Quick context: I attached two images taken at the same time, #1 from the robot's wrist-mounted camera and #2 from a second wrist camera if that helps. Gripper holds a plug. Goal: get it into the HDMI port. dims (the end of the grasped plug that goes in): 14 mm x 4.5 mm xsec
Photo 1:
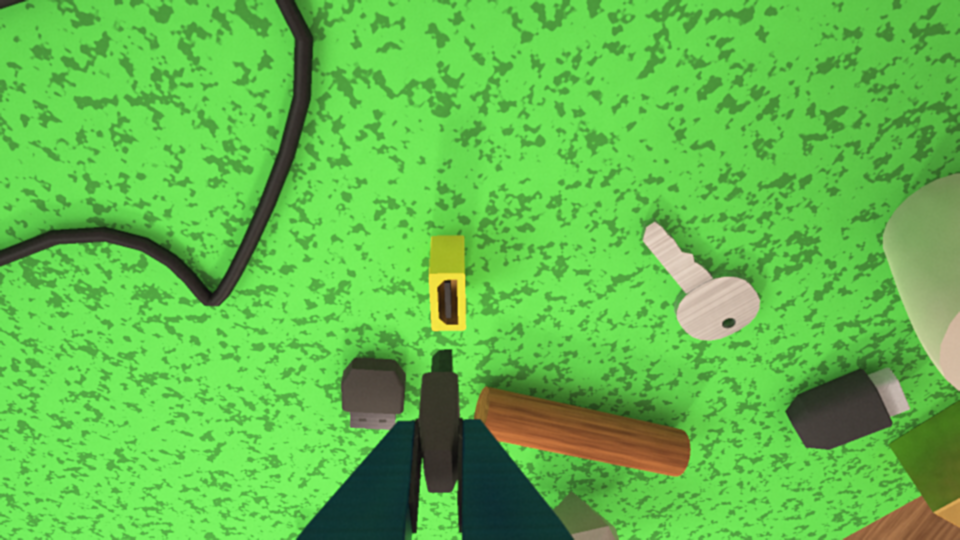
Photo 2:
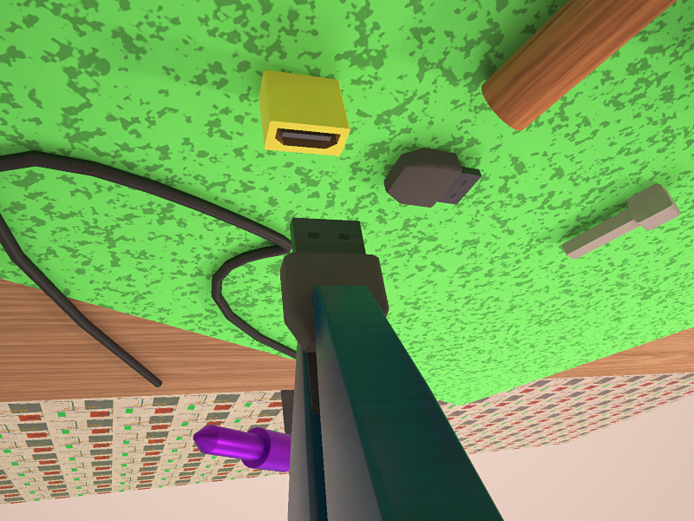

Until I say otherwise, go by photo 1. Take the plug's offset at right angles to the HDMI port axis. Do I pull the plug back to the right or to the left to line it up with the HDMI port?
right

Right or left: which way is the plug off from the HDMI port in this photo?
It's off to the left.

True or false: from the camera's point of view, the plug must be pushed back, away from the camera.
False

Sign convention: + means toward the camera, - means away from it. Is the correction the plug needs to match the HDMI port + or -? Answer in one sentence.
The correction is +.

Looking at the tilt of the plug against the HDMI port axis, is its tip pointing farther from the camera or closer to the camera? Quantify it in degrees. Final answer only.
Farther, 1°

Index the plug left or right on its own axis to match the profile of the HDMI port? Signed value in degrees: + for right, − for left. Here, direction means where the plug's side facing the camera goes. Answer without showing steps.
1
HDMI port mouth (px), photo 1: (447,303)
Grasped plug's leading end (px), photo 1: (443,372)
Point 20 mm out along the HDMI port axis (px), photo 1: (446,359)
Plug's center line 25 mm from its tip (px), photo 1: (439,465)
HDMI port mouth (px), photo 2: (307,139)
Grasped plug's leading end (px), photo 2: (323,224)
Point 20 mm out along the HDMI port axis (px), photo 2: (319,209)
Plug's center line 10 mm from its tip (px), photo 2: (330,267)
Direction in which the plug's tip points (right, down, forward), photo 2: [-0.14, -0.85, 0.51]
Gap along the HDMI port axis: 23.2 mm
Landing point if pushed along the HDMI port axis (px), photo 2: (309,142)
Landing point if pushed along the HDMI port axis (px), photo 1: (444,305)
